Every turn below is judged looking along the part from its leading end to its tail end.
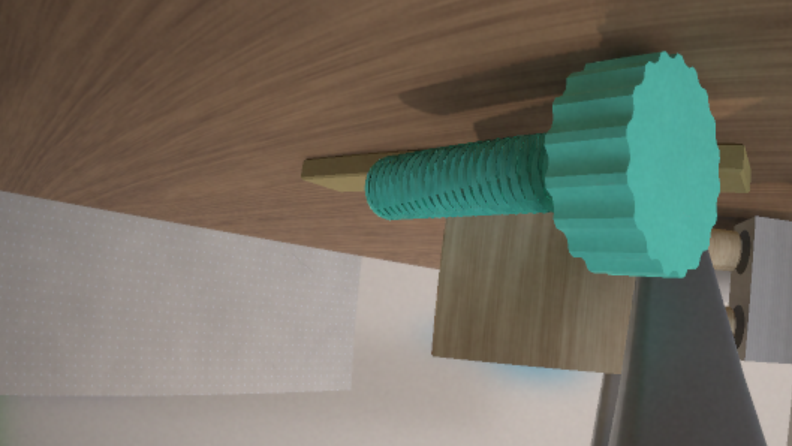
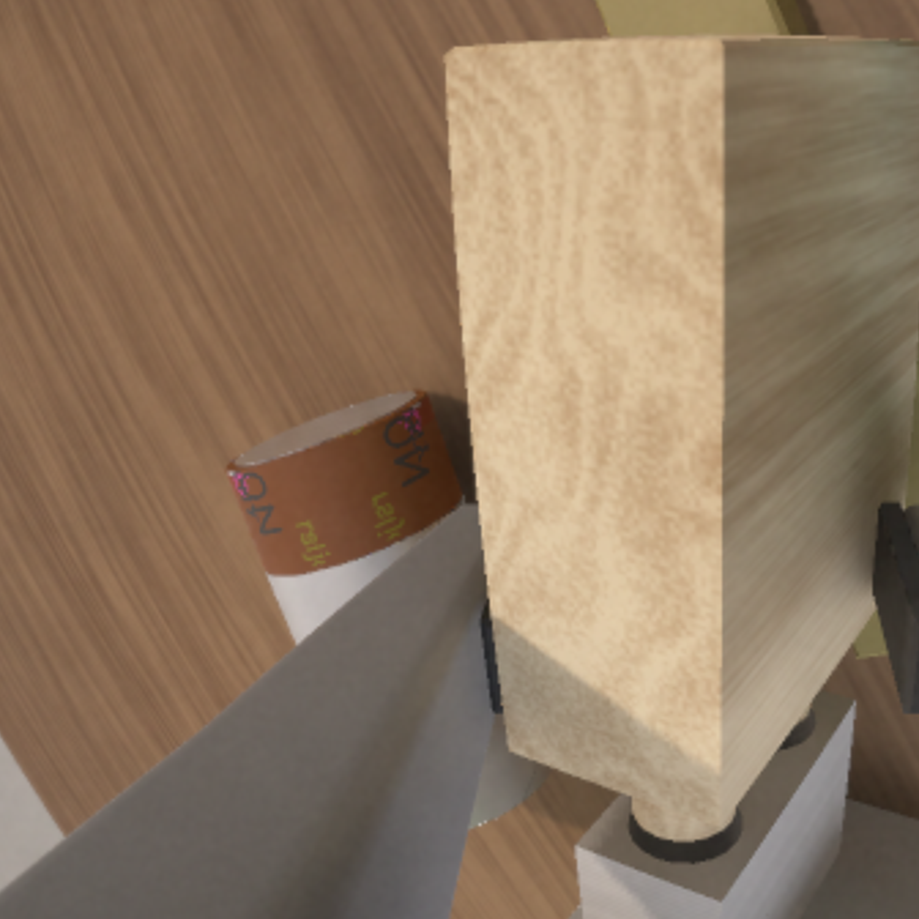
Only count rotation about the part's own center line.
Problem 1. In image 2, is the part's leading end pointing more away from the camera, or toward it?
Away
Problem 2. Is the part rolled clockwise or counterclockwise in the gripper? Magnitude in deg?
Counterclockwise, 27 degrees
